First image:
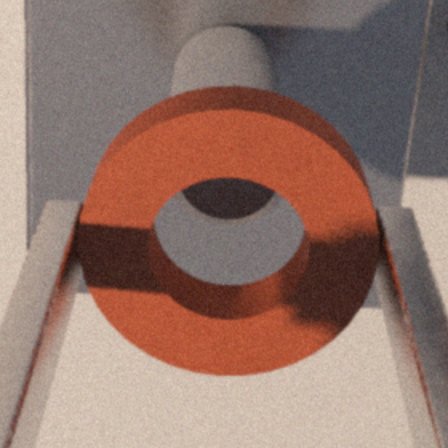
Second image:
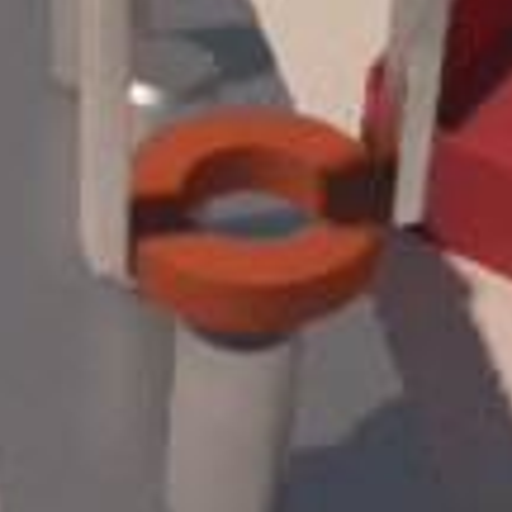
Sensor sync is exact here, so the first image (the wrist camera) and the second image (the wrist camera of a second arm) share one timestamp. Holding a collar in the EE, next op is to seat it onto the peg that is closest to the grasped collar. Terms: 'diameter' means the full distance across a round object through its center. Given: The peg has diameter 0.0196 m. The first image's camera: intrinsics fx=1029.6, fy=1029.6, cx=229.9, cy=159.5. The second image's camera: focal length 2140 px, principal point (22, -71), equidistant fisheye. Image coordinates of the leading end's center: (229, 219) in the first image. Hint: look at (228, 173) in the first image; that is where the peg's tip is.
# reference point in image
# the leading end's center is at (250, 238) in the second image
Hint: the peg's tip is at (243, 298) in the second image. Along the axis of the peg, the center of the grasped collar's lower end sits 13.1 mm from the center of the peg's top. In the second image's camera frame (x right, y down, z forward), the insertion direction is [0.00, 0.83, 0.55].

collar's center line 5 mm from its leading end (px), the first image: (228, 235)
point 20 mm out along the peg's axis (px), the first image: (231, 235)
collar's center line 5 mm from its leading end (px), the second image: (251, 213)
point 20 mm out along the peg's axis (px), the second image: (252, 198)
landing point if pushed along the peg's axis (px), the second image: (244, 302)
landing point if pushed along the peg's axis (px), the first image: (228, 179)
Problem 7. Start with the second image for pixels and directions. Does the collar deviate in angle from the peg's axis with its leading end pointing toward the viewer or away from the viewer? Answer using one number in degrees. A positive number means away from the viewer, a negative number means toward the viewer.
+1
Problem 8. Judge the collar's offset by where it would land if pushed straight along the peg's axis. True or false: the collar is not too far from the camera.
True
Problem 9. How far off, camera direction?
1.0 mm too close to the camera.
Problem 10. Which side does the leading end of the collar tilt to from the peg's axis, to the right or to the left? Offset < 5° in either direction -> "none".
none
